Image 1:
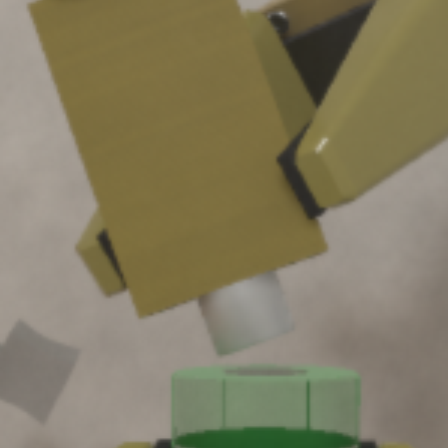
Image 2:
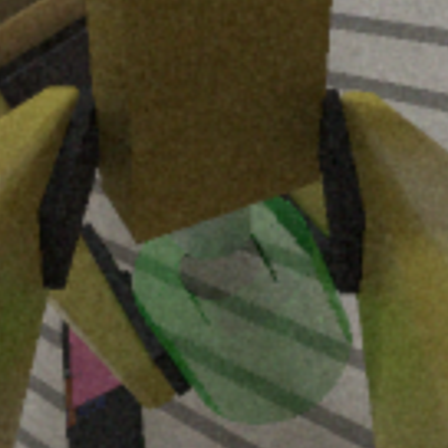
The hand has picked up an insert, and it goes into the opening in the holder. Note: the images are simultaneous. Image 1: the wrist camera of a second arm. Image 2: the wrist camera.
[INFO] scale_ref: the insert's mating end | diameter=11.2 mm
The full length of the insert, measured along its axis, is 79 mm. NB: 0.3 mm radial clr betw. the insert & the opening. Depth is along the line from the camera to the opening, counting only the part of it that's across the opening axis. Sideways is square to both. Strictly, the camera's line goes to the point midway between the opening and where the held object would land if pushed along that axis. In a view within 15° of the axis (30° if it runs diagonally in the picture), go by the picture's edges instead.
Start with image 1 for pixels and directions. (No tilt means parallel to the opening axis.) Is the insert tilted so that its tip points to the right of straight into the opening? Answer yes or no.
yes
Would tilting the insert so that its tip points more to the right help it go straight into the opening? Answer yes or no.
no
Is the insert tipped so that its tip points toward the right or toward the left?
Its tip points toward the right.
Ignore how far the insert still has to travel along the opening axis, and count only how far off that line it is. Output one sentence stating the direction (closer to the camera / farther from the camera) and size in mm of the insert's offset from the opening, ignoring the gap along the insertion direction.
The insert is 2 mm closer to the camera.
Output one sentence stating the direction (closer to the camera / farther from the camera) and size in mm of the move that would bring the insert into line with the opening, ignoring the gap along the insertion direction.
Move it 2 mm farther from the camera.
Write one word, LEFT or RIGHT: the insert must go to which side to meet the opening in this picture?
RIGHT
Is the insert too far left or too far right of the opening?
left
